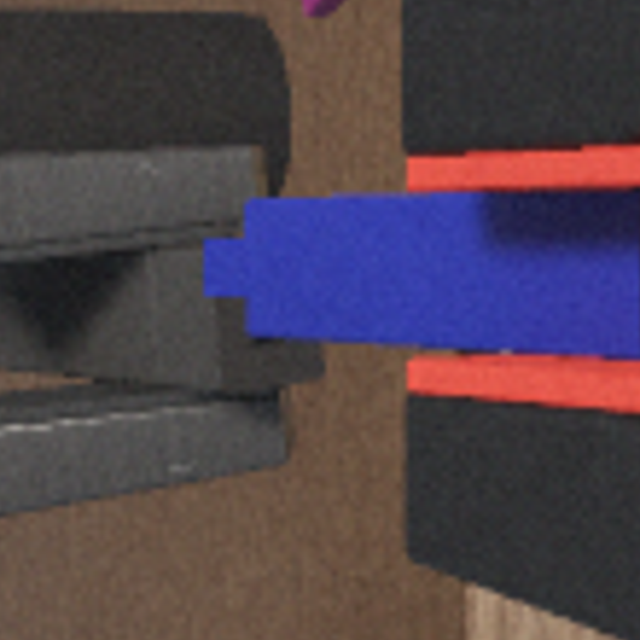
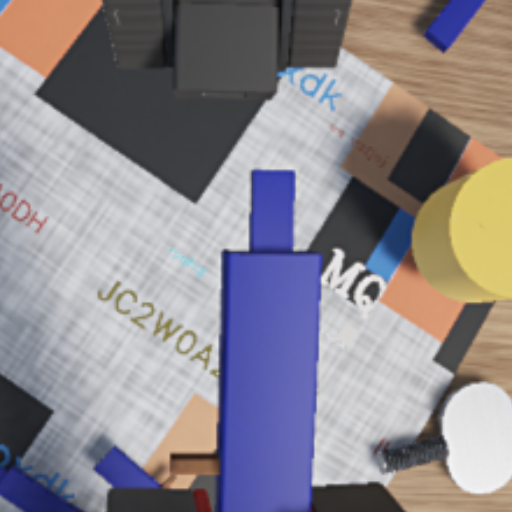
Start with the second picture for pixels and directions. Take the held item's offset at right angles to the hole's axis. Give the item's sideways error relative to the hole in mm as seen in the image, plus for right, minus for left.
+5.3 mm
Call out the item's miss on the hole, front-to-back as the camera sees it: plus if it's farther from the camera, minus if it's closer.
-9.0 mm
